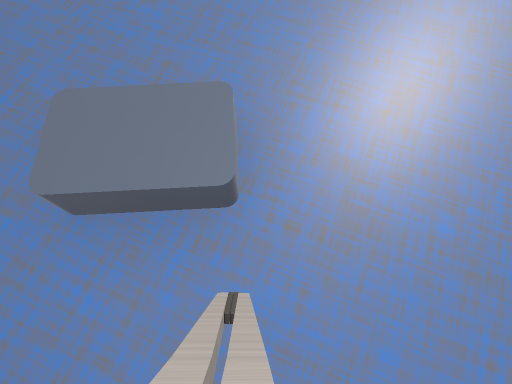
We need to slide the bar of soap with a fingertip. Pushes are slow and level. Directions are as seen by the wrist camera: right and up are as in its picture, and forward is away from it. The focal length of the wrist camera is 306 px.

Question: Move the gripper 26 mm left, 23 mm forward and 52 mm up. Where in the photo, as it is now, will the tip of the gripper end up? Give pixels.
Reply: (179, 162)

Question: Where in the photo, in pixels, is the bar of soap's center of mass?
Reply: (147, 148)

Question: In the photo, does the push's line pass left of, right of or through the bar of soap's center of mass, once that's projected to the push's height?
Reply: Right of it

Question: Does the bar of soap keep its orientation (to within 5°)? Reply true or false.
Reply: false

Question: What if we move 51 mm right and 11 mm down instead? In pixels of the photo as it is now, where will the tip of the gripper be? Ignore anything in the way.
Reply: (370, 326)

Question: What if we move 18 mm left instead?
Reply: (185, 295)

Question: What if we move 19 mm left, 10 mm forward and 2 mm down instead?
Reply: (188, 293)
